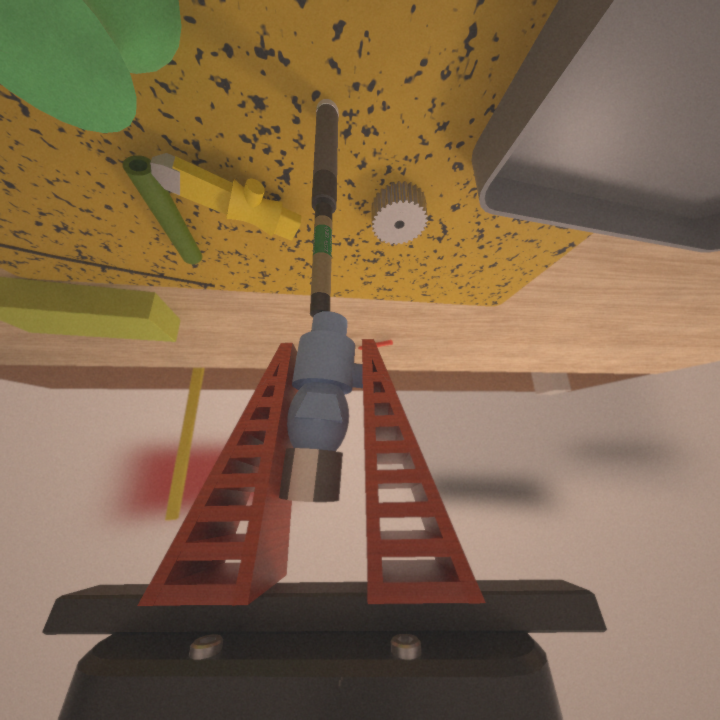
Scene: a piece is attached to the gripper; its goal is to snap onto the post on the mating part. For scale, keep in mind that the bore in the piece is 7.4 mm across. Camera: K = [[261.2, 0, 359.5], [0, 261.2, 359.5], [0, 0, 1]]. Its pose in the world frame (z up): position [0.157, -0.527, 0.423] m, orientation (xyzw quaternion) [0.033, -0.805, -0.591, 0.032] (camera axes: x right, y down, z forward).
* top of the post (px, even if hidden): [319, 318]
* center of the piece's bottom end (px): [330, 320]
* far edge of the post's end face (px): [319, 321]
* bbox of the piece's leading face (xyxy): [313, 310, 347, 329]
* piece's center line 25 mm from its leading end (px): [322, 391]
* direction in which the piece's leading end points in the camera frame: [0.06, -0.92, 0.39]
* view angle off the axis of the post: 64°
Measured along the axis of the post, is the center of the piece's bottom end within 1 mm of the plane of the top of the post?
yes
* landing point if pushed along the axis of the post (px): [330, 318]
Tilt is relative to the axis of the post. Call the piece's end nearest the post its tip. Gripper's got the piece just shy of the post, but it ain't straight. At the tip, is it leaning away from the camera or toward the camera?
Away
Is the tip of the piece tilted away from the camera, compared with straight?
Yes
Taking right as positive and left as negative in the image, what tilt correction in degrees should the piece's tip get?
-5°
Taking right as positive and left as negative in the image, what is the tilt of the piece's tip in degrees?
5°
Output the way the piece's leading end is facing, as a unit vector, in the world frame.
[-0.08, 0.09, -0.99]
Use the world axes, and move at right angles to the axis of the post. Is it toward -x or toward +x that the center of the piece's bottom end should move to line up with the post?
+x
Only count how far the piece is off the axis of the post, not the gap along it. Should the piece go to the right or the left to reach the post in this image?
The left
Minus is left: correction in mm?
-3.6 mm
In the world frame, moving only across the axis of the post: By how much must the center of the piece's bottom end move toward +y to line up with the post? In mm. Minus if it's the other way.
0.7
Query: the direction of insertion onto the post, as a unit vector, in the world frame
[0.00, 0.00, -1.00]
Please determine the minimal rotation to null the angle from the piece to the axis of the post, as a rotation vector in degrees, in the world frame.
[-5, -5, 0]
